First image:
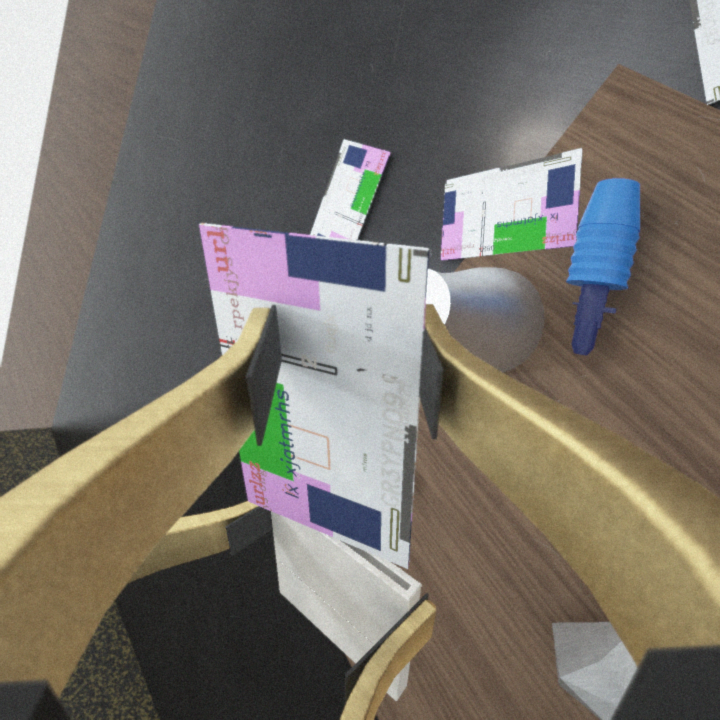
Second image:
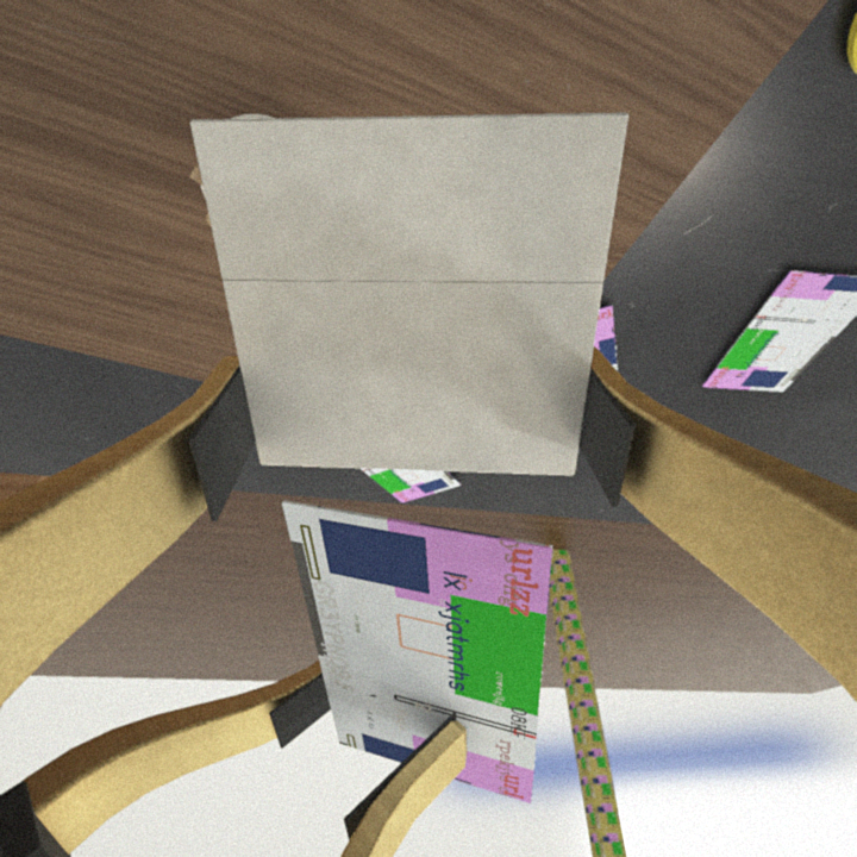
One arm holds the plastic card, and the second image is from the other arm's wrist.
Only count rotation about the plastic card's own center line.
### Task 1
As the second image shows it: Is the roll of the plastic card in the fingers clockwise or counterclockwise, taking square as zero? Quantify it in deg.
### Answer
counterclockwise, 29.3 degrees
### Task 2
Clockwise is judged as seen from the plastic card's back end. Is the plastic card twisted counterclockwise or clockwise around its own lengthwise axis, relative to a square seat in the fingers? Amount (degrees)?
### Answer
clockwise, 29.3 degrees
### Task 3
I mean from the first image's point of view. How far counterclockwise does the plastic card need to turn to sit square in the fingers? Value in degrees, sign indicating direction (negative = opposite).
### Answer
+29.3
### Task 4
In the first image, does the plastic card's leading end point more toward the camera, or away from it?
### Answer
away
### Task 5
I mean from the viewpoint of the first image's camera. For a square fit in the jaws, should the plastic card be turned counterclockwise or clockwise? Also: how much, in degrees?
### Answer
counterclockwise, 29.3 degrees
